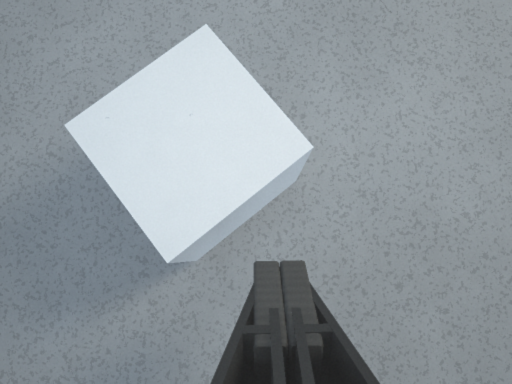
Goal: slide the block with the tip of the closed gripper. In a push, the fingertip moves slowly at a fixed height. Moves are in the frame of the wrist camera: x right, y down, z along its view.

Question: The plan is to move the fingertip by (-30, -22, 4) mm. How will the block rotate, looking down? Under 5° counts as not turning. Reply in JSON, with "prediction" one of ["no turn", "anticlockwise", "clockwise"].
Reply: {"prediction": "clockwise"}

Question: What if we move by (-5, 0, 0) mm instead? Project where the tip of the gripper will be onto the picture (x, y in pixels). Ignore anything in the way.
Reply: (261, 287)

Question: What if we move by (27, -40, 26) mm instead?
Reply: (349, 156)
